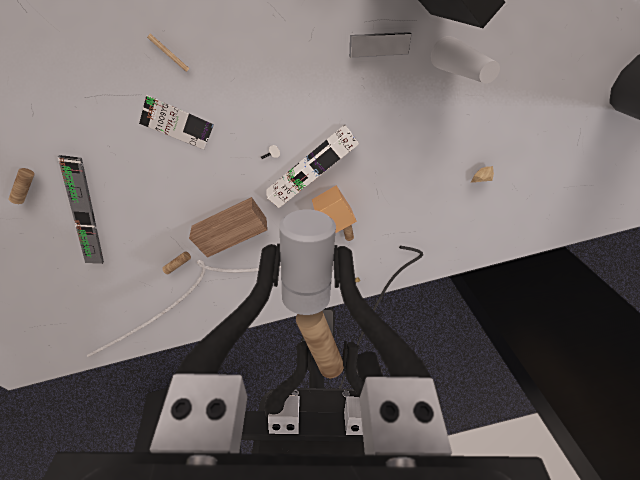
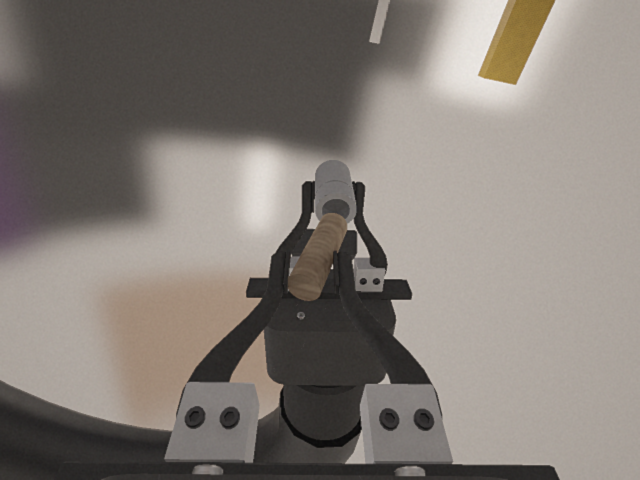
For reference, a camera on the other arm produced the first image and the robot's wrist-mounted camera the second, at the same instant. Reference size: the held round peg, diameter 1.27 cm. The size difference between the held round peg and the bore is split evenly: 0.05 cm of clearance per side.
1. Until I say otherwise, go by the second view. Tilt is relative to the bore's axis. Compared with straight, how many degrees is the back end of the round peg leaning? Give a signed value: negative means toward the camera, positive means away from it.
-3°
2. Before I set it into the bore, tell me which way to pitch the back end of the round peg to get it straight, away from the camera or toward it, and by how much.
Away from the camera by 3°
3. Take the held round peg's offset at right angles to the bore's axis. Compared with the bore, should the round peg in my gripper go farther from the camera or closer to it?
It should go farther from the camera.
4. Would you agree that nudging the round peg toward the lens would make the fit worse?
Yes
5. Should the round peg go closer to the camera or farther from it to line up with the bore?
Farther
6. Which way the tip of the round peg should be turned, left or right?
It should be turned to the left.
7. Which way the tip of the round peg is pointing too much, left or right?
It points too much to the right.
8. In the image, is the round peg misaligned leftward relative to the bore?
Yes
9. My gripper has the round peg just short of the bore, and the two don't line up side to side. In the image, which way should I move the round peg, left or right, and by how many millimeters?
Right, 1.5 mm
